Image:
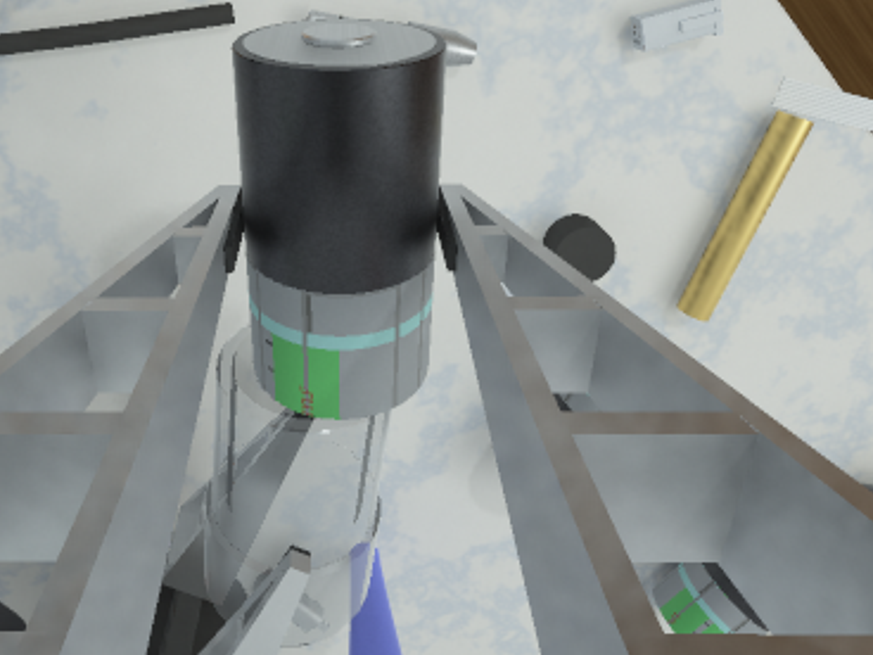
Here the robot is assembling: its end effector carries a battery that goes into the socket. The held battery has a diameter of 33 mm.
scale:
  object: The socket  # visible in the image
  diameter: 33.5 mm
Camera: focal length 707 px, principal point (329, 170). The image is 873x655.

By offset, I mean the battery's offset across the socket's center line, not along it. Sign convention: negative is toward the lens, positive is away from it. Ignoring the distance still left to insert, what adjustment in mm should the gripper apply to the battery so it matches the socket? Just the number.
18.7

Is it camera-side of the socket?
Yes.

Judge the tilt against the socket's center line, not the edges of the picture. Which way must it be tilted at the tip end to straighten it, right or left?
left

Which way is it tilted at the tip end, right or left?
right

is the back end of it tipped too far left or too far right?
left

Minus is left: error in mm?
6.8 mm

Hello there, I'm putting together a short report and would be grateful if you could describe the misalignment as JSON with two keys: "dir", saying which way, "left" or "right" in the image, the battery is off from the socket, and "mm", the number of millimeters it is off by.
{"dir": "right", "mm": 6.8}

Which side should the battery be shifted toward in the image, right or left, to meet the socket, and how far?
Left, 6.8 mm
